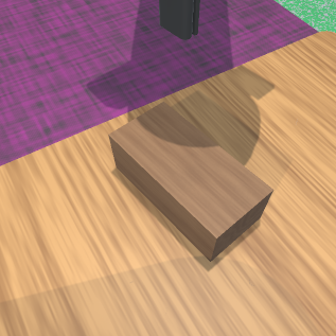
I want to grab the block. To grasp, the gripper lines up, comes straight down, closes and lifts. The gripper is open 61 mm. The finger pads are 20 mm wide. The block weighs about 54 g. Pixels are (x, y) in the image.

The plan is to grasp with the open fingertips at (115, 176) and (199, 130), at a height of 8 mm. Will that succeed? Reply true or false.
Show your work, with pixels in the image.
Way in: clear.
The fingers overlap it by 20 mm from their tips.
Width at the pads: 39 mm
Once gripped, the pads press on it head-on.
Weight: about 54 g
Center of mass: (185, 177), 27 mm horizontally from the middle of where it's gripped
The pads can hold that.
Answer: true
